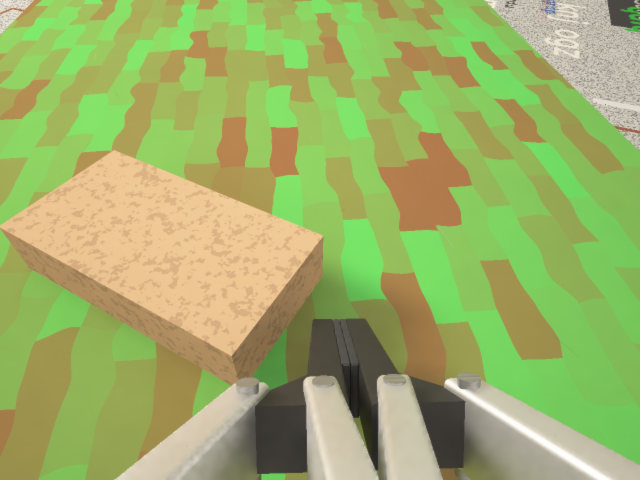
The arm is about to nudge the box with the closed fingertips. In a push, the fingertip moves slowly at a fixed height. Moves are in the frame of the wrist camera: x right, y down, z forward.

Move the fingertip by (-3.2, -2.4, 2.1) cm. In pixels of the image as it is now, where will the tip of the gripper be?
(249, 263)

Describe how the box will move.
It slides, and turns counterclockwise by about 10° (seen from above).
